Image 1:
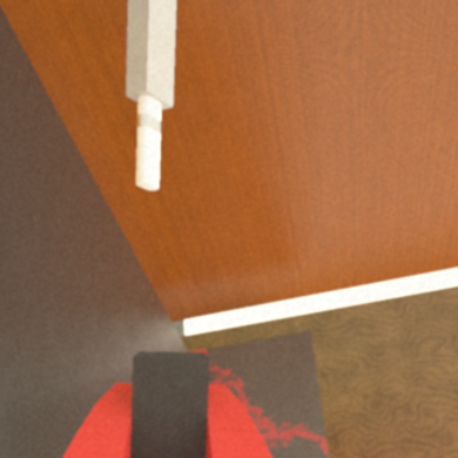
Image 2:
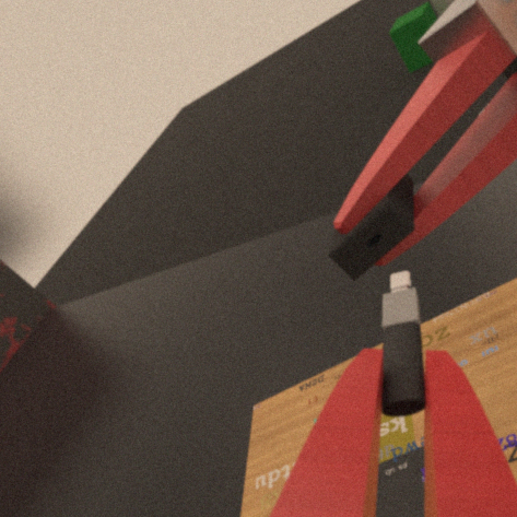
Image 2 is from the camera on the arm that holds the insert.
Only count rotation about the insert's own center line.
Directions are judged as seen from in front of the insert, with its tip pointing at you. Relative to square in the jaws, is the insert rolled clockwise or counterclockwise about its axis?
Clockwise
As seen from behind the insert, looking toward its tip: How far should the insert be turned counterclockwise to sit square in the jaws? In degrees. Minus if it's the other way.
-13
